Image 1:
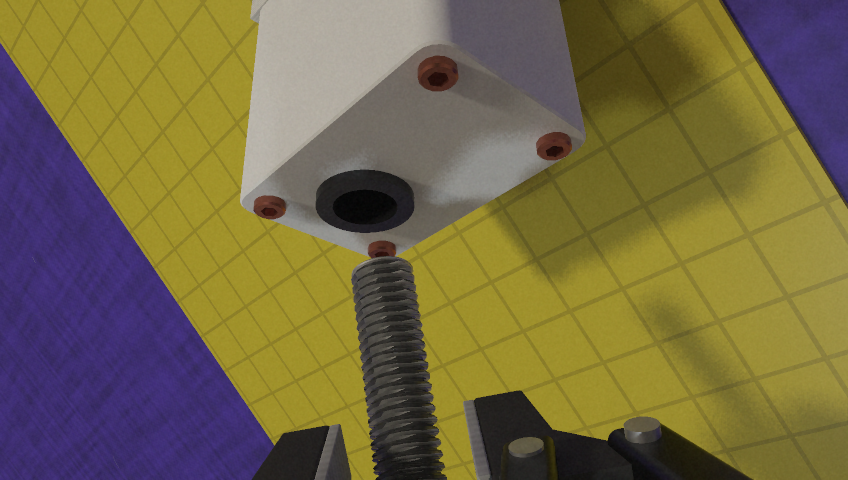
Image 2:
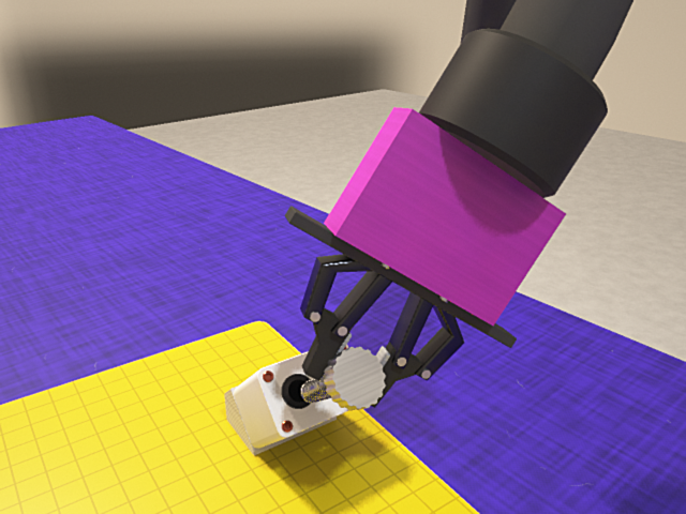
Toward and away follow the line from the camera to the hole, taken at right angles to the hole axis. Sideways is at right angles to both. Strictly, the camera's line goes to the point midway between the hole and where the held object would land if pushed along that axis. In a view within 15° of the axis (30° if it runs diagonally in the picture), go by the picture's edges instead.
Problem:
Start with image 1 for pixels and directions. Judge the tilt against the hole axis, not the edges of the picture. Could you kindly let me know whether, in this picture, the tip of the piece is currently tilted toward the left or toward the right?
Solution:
The tip is tilted toward the left.
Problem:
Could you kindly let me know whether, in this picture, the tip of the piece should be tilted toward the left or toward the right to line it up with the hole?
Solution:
The tip should be tilted toward the right.
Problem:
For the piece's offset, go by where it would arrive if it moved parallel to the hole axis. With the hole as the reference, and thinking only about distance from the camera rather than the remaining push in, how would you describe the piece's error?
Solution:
Further from the camera than the target
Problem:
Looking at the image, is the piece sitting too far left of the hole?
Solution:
No
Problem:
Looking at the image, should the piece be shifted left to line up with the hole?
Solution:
Yes
